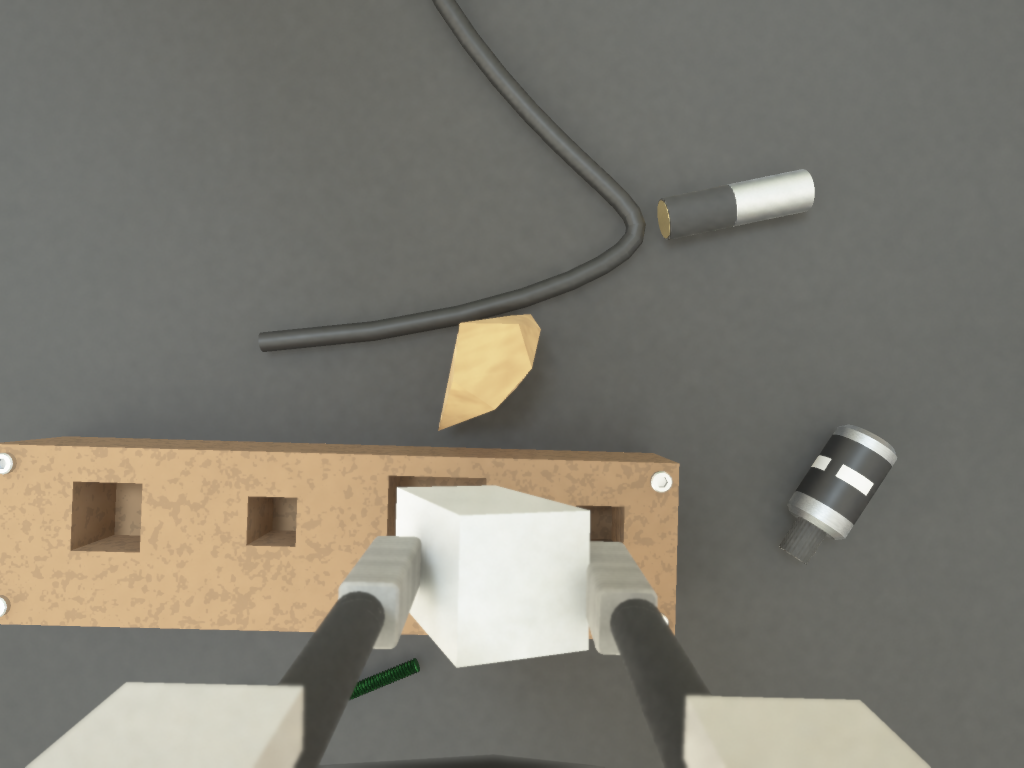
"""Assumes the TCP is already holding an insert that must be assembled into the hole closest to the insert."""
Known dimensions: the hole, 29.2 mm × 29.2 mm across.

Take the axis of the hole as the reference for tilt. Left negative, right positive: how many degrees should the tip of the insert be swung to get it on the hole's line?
22°

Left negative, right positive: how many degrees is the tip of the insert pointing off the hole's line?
-22°

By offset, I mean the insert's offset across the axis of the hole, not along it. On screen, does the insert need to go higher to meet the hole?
Yes

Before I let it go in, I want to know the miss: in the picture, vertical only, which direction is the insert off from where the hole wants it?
Down

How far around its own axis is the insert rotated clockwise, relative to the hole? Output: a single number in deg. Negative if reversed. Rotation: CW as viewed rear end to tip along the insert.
0

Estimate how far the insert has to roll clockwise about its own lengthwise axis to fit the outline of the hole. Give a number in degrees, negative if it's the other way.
0

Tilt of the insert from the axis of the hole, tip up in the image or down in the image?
Down

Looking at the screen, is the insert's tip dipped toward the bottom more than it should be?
Yes
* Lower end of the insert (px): [446, 538]
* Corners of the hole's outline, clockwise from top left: [388, 475], [486, 478], [483, 576], [385, 573]
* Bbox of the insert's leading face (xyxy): [393, 485, 495, 594]
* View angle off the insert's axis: 20 degrees
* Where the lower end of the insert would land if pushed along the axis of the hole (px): [450, 528]
